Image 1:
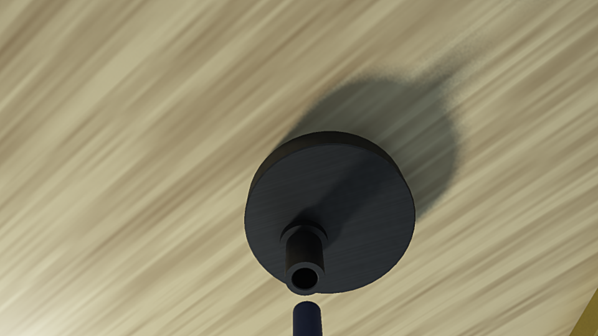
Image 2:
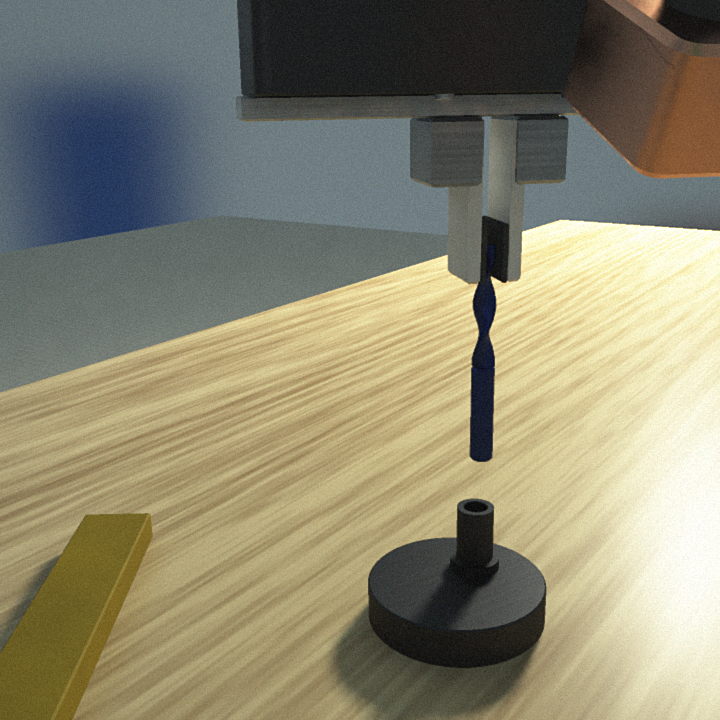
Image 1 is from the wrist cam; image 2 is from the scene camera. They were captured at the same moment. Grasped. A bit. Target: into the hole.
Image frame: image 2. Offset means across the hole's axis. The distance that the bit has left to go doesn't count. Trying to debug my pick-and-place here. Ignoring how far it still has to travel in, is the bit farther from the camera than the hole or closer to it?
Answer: Closer

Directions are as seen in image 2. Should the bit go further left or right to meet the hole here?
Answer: left
